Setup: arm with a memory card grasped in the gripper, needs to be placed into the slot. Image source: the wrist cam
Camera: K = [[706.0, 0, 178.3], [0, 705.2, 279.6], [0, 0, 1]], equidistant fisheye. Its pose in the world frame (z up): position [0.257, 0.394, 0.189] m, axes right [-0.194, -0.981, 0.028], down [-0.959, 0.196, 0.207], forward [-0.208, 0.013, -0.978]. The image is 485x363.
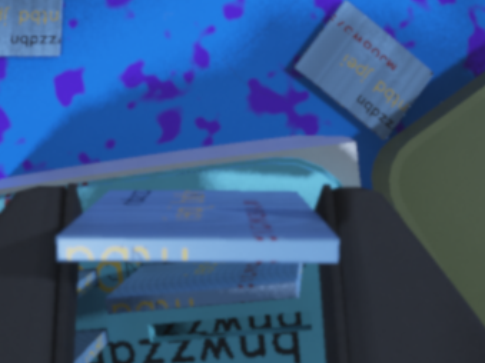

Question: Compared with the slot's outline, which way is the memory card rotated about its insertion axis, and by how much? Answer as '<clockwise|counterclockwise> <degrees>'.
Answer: clockwise 8
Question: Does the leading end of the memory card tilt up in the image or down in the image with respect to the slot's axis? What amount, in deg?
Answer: Up, 1 deg
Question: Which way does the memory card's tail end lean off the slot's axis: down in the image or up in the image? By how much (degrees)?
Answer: Down, 1 deg
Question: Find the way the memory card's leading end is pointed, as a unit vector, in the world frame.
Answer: [0.03, -0.09, -1.00]
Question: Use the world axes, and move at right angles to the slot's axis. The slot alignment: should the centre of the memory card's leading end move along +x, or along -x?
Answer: -x
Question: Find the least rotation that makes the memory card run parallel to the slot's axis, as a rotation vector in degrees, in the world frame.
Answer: [-8, 2, 0]
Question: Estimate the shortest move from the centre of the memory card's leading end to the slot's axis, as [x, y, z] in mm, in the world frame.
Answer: [-21.0, 2.0, -0.2]
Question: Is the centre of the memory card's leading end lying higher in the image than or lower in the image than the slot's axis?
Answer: Higher
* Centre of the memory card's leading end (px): (203, 198)
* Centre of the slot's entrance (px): (228, 327)
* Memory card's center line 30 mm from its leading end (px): (197, 245)
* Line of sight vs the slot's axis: 19 deg
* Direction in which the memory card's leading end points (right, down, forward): [0.05, -0.25, 0.97]
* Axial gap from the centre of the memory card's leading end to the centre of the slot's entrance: 11.9 mm
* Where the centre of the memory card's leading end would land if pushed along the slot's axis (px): (216, 188)
